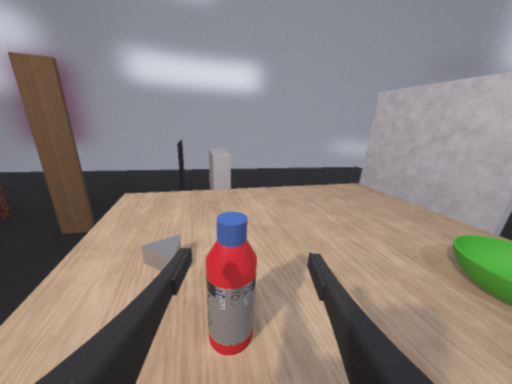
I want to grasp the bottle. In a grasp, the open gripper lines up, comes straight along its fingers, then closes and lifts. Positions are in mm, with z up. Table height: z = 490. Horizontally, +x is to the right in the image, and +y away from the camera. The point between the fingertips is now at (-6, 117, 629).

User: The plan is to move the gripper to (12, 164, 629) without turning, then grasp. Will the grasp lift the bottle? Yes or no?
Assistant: No

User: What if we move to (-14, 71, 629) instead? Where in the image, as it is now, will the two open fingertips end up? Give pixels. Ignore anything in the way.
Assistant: (144, 315) and (315, 321)

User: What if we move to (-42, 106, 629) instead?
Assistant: (129, 262) and (255, 267)

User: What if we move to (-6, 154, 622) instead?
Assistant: (205, 234) and (296, 238)

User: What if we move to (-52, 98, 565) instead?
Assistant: (121, 347) and (236, 351)
